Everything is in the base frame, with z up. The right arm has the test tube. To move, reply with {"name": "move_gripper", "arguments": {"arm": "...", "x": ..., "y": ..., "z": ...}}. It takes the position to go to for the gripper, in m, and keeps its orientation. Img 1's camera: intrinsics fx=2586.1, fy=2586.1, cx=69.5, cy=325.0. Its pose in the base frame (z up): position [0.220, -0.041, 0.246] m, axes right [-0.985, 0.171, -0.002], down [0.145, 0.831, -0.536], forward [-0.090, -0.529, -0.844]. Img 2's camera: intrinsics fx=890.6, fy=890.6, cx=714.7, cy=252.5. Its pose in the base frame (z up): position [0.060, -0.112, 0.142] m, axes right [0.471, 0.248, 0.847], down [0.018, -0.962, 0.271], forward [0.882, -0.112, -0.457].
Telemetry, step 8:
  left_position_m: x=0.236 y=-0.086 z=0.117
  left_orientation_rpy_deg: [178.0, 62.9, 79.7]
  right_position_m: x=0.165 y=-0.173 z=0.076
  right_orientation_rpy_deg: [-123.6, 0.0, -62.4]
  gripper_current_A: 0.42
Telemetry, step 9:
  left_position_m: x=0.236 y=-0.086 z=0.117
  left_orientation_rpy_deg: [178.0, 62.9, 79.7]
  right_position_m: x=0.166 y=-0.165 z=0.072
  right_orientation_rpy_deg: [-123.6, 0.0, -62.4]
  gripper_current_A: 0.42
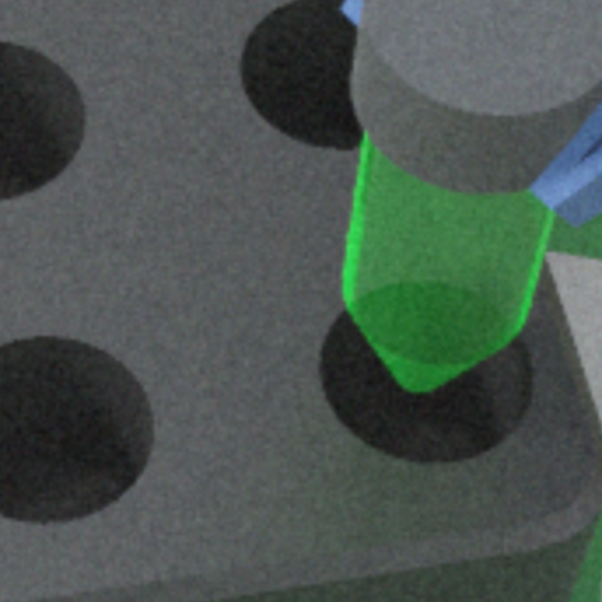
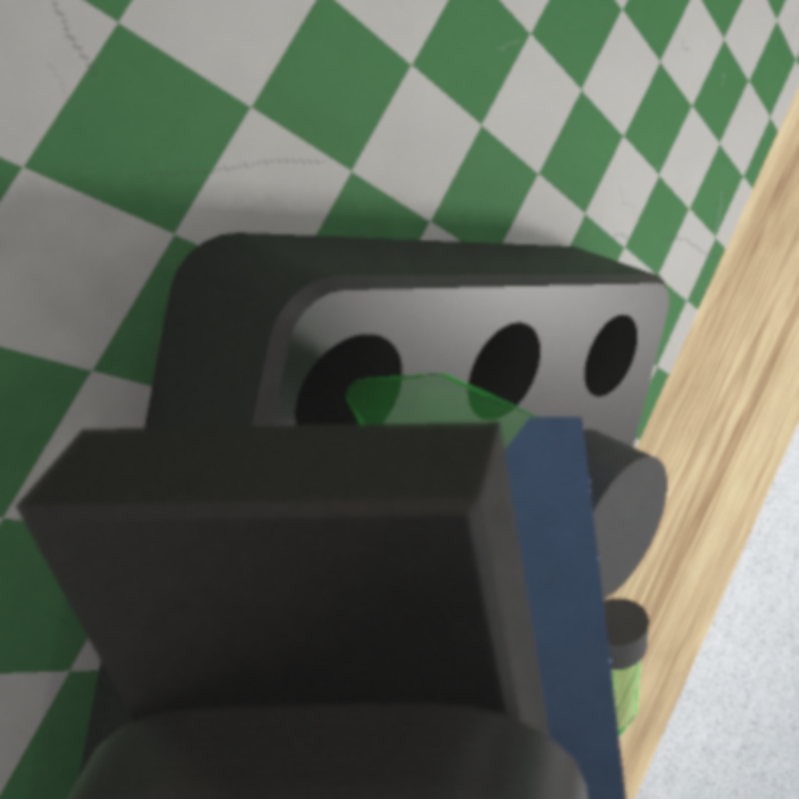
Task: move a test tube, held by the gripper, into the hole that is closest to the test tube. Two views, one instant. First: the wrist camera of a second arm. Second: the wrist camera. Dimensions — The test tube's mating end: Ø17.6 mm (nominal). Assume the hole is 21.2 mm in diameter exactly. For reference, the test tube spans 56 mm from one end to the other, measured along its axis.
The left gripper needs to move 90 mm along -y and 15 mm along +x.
{"name": "move_gripper", "arguments": {"arm": "left", "x": 0.251, "y": -0.176, "z": 0.117}}
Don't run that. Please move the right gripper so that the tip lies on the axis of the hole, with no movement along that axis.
{"name": "move_gripper", "arguments": {"arm": "right", "x": 0.165, "y": -0.165, "z": 0.072}}
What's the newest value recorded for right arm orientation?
[-123.6, 0.0, -62.4]
